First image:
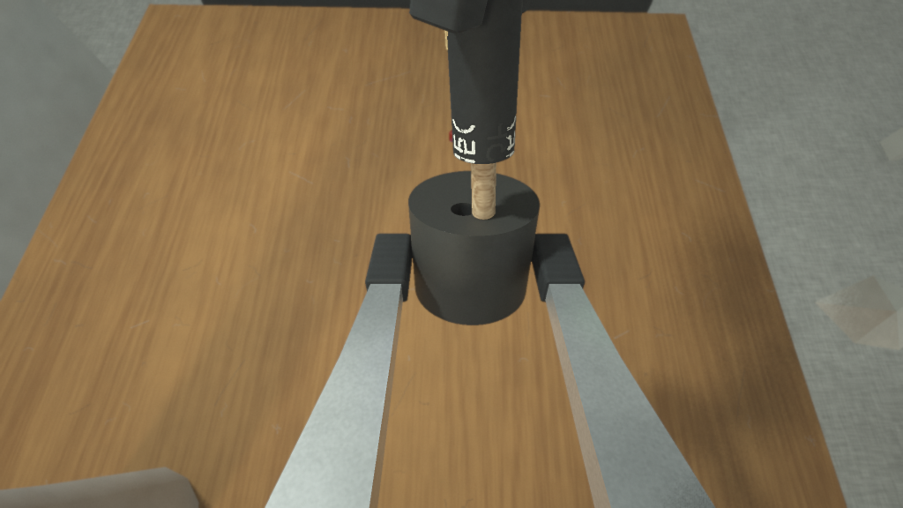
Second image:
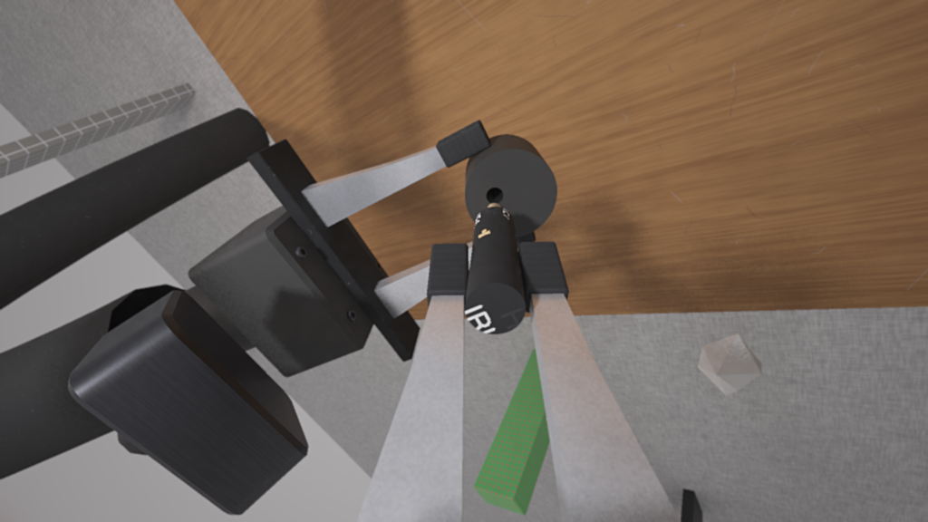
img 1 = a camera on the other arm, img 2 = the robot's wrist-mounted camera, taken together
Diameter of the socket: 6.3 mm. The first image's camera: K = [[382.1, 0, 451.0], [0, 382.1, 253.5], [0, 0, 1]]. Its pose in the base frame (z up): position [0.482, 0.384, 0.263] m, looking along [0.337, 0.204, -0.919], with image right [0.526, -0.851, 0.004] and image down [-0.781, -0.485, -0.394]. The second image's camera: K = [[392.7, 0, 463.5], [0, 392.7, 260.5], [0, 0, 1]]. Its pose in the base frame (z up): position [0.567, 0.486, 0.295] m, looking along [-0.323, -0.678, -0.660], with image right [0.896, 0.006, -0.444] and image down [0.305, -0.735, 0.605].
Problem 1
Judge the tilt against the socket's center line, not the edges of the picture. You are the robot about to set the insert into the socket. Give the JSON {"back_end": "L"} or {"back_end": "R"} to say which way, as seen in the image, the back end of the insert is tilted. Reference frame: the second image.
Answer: {"back_end": "L"}

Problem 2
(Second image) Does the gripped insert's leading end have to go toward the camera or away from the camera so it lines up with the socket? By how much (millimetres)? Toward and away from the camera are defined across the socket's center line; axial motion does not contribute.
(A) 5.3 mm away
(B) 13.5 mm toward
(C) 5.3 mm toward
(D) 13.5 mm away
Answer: C

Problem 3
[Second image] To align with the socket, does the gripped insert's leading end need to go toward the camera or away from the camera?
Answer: Toward

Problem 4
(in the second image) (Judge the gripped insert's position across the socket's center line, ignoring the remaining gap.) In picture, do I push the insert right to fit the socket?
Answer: Yes

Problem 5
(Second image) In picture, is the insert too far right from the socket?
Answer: No

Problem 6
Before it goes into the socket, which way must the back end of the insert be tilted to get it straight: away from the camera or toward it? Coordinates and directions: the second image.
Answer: The back end must be tilted 2° away from the camera.

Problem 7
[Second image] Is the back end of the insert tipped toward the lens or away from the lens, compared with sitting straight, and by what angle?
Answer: Toward the lens, 2°
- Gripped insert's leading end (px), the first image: (483, 213)
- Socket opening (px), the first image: (463, 209)
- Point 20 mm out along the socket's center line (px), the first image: (465, 128)
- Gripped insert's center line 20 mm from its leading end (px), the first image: (483, 132)
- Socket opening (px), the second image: (494, 195)
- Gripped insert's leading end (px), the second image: (494, 210)
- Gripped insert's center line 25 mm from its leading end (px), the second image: (494, 235)
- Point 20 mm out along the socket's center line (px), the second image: (498, 215)
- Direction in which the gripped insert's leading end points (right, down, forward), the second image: [0.07, -0.43, 0.90]
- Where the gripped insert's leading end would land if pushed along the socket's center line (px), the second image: (494, 209)
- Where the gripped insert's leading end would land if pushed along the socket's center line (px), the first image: (483, 214)
